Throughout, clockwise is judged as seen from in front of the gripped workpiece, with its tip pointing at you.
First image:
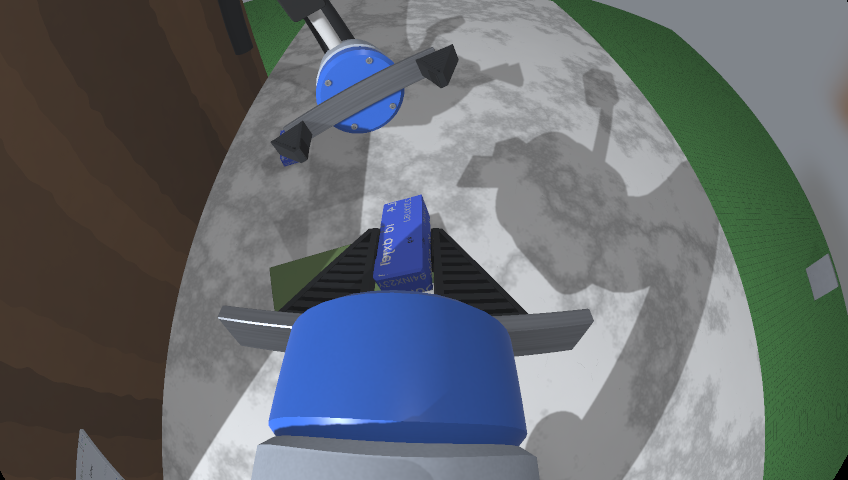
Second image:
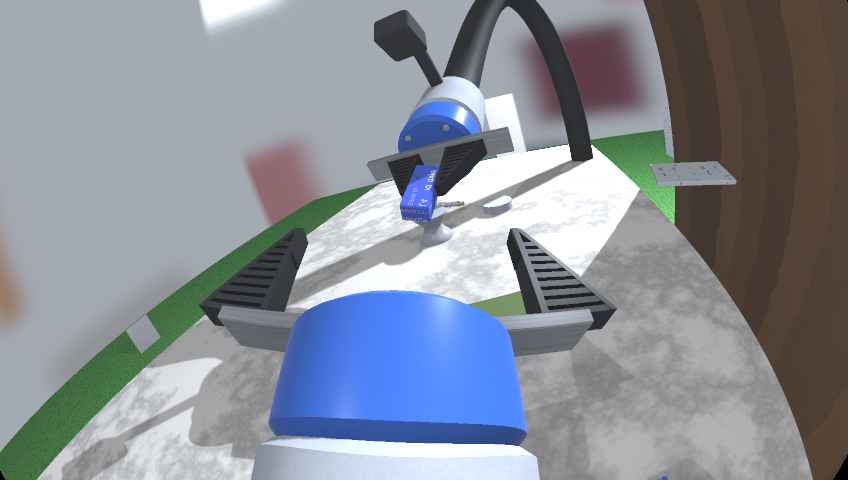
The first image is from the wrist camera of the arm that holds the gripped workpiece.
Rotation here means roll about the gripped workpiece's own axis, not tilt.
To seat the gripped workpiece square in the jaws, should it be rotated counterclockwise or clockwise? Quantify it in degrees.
18° counterclockwise
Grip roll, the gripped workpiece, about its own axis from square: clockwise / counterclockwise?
clockwise
